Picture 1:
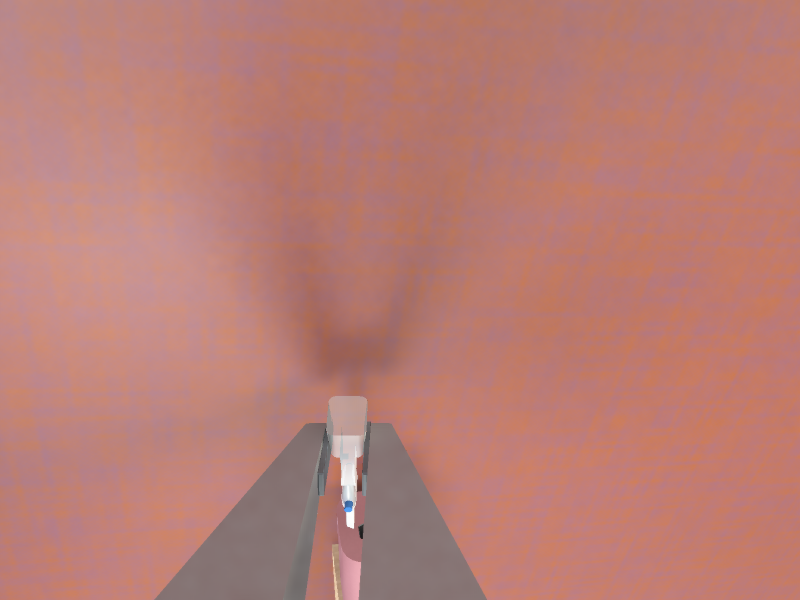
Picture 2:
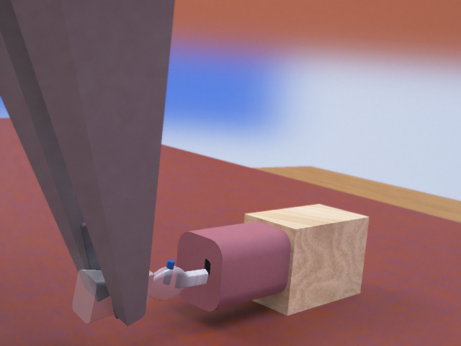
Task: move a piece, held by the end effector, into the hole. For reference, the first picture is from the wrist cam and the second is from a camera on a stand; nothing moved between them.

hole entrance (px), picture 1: (363, 531)
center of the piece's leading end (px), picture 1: (350, 520)
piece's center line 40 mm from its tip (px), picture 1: (347, 433)
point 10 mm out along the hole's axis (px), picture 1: (363, 510)
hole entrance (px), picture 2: (207, 268)
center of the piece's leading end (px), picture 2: (205, 277)
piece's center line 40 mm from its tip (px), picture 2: (104, 293)
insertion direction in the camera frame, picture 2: [0.72, -0.05, 0.69]
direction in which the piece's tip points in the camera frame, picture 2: [0.72, -0.01, 0.69]
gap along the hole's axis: 4 mm
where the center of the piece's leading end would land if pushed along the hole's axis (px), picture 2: (214, 275)
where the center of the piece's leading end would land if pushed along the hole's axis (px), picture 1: (351, 529)
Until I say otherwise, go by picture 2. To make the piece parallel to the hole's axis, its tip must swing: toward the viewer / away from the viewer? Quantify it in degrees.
toward, 1°
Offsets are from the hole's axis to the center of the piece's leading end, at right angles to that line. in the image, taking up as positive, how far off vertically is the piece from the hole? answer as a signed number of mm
-3 mm
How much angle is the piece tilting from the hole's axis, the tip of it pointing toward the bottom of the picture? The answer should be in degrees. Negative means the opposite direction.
+2
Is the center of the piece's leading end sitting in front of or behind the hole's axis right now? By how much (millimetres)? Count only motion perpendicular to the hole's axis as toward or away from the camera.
in front, 3 mm
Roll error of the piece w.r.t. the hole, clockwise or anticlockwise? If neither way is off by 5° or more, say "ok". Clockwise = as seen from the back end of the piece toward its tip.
clockwise
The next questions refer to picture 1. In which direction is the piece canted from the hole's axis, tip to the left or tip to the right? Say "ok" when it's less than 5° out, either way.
ok
